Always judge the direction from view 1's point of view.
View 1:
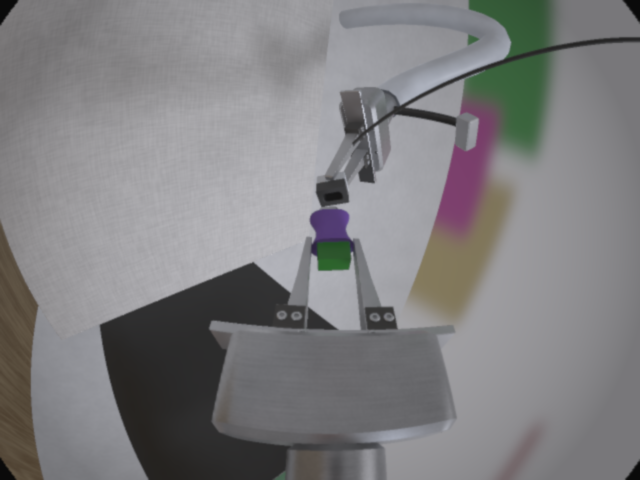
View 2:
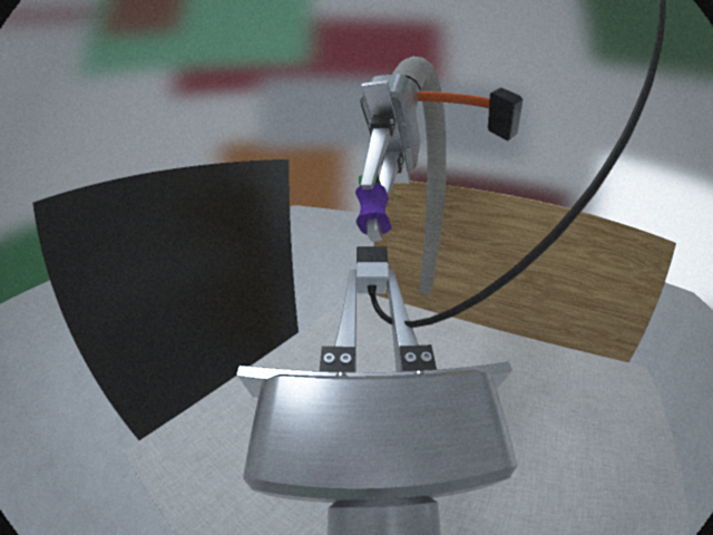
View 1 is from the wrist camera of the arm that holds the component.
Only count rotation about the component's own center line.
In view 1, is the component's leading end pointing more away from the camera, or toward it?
Away
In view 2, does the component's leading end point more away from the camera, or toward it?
Toward
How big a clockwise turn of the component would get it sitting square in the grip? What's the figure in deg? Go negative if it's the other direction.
0
